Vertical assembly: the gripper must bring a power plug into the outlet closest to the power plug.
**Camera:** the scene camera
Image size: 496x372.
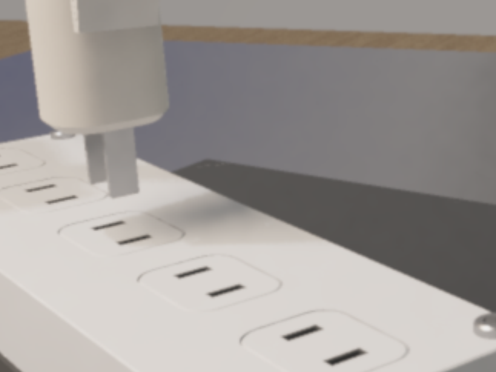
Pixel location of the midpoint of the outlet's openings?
(121, 232)

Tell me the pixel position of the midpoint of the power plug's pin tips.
(113, 188)

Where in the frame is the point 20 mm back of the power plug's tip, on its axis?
(103, 98)

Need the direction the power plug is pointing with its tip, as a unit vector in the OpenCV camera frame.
[0.04, 0.97, 0.26]

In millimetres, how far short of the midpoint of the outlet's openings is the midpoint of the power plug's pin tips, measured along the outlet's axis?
10.1 mm

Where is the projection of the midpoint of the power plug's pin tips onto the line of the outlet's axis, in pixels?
(117, 188)

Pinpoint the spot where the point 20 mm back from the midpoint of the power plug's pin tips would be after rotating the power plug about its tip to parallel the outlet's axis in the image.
(106, 98)

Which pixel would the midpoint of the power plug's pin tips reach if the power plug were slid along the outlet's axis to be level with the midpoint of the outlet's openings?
(117, 232)

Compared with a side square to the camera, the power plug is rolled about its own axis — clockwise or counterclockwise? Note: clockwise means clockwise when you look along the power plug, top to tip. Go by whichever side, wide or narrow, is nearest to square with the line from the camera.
counterclockwise

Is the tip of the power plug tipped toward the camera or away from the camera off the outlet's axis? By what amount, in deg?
1° away

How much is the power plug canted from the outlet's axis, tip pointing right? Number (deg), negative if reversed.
1

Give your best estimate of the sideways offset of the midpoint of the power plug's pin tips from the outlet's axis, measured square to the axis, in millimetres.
0.7
